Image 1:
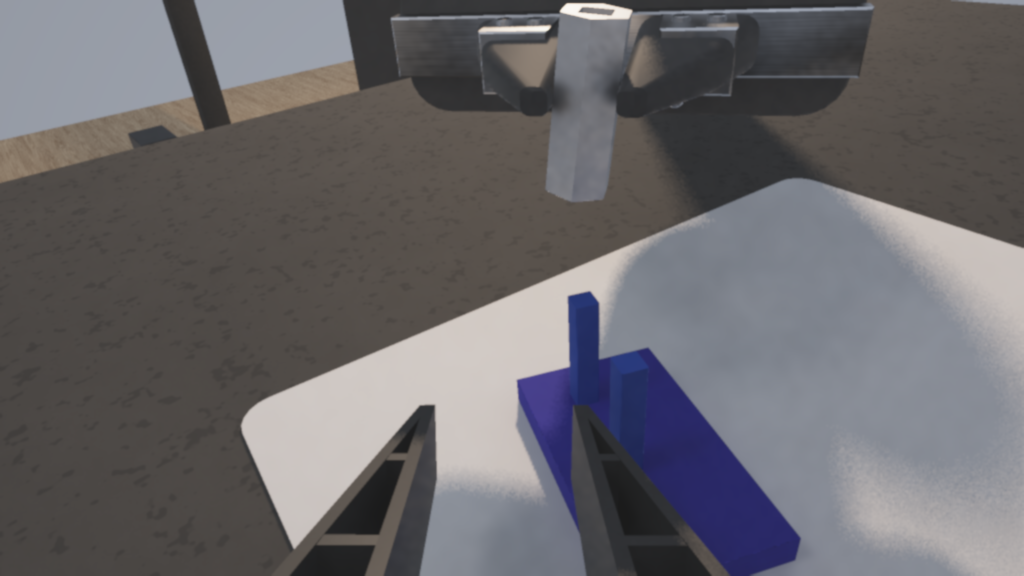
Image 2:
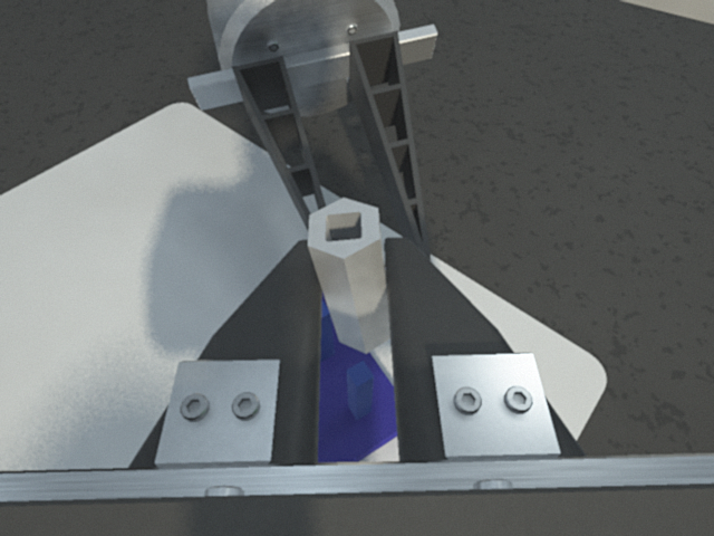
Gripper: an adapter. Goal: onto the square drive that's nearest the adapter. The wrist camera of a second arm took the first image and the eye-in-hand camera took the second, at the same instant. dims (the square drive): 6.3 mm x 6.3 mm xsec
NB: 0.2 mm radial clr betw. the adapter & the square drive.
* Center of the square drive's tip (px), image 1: (583, 299)
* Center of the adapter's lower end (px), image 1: (576, 188)
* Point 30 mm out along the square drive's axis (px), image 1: (582, 189)
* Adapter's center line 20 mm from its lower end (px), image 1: (586, 102)
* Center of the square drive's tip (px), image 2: (360, 373)
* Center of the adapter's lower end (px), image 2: (365, 326)
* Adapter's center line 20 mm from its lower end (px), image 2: (355, 282)
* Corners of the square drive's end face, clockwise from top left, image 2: (346, 370), (363, 360), (374, 376), (356, 387)
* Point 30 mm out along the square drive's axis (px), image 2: (360, 326)
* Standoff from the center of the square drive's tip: 30.1 mm
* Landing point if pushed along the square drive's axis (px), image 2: (364, 373)
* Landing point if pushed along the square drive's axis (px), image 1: (578, 298)
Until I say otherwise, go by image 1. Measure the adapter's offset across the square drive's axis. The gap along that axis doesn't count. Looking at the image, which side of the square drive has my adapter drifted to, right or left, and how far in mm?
Left, 1.2 mm
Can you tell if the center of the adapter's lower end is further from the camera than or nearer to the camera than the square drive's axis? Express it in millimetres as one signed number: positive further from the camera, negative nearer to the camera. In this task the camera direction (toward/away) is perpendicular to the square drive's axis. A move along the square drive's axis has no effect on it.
0.4
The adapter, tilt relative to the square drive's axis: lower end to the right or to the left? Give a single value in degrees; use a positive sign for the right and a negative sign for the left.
-6.6
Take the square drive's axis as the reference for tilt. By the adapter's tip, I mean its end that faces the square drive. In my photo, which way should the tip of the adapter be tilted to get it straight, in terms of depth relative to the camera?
Toward the camera
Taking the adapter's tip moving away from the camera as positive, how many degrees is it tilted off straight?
1.7°
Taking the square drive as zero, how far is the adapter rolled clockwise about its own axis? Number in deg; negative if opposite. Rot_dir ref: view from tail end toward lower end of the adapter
30.6
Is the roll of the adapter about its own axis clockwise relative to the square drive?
Yes
